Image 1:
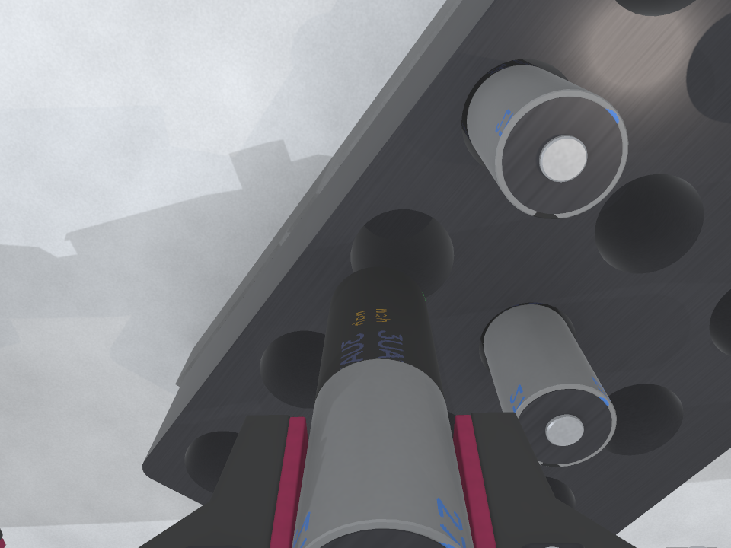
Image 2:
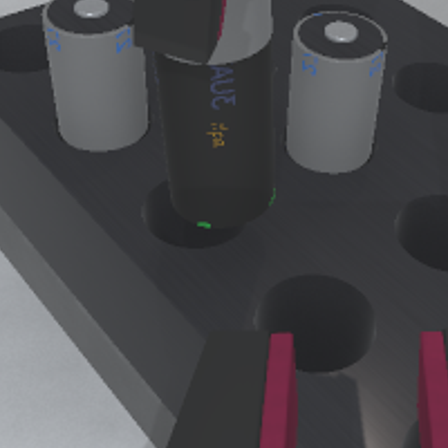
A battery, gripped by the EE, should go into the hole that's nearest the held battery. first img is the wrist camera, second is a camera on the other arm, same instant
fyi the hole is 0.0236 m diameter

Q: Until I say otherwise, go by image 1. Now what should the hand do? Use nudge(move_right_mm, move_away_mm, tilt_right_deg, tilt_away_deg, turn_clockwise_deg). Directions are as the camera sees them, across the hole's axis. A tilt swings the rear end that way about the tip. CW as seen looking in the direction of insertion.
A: nudge(6.0, -7.0, 0, 3, 0)
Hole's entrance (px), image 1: (402, 258)
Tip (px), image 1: (378, 311)
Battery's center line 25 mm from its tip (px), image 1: (379, 372)
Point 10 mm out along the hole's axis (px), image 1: (404, 277)
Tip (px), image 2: (223, 193)
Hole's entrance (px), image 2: (197, 208)
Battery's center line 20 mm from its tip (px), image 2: (217, 114)
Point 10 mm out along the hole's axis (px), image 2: (196, 174)
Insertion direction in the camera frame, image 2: [-0.09, 0.78, 0.62]
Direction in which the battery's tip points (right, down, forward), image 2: [-0.03, 0.79, 0.62]
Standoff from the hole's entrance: 11.6 mm
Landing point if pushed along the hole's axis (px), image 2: (223, 232)
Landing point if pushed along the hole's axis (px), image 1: (377, 286)
